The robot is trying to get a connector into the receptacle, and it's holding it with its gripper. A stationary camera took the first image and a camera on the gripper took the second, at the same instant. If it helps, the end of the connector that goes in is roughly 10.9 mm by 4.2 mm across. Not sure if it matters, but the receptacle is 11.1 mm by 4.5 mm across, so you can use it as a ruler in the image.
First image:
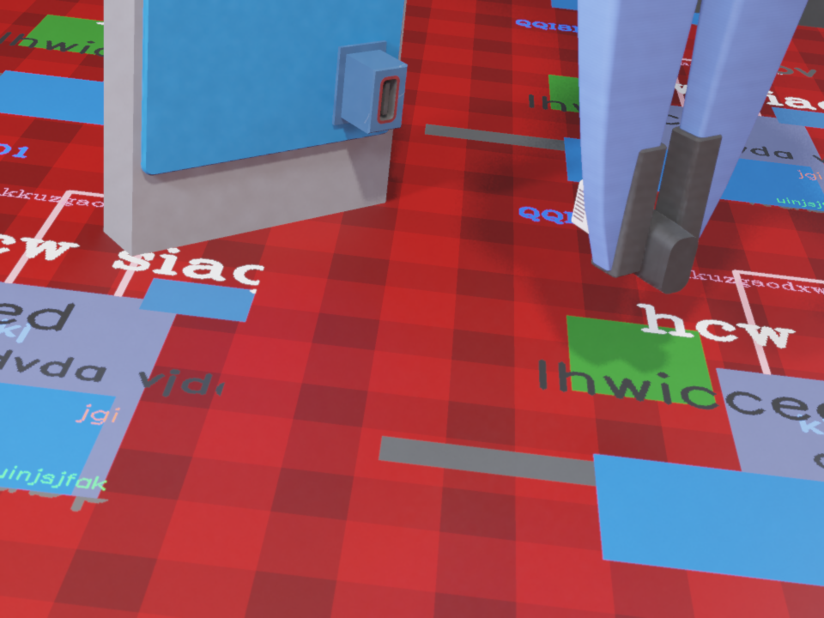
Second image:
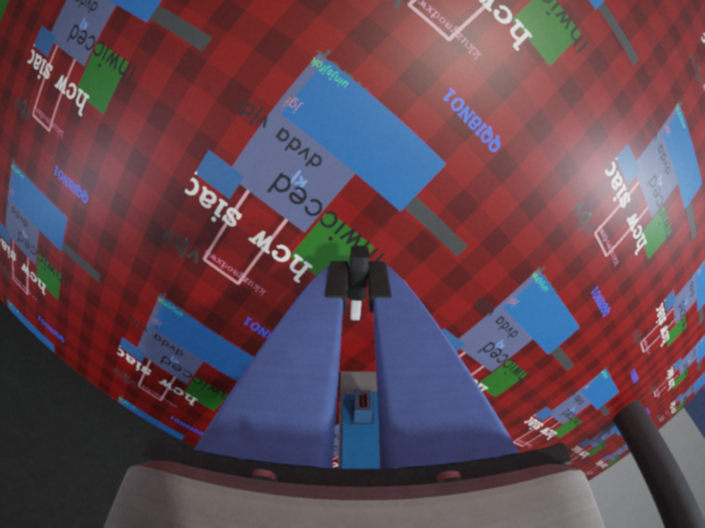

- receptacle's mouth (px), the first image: (388, 99)
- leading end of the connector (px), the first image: (581, 200)
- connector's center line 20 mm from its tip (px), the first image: (639, 238)
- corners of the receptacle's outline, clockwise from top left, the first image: (383, 80), (397, 78), (393, 118), (379, 121)
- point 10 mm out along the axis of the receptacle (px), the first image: (411, 113)
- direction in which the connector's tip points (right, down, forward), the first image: [-0.55, -0.48, 0.69]
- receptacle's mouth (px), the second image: (363, 400)
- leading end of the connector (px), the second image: (355, 313)
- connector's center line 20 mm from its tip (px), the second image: (357, 277)
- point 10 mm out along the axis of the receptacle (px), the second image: (363, 390)
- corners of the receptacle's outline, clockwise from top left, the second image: (359, 393), (366, 393), (367, 407), (359, 407)
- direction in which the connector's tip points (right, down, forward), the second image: [-0.06, 0.90, 0.44]
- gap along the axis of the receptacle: 67.9 mm
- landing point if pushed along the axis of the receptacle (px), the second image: (353, 399)
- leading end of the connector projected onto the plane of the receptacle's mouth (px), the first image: (406, 99)
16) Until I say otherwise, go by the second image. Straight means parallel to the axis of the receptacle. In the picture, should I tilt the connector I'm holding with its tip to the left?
No
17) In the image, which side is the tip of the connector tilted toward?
Left
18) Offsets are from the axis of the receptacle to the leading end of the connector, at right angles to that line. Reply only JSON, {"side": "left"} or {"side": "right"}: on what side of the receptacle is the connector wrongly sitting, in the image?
{"side": "left"}
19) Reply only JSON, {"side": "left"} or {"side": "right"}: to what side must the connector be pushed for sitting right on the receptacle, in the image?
{"side": "right"}
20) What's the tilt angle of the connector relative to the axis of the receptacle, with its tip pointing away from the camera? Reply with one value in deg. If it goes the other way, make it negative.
-1.8
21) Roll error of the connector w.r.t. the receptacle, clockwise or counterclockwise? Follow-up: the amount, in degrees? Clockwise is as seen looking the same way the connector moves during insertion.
1.3° clockwise
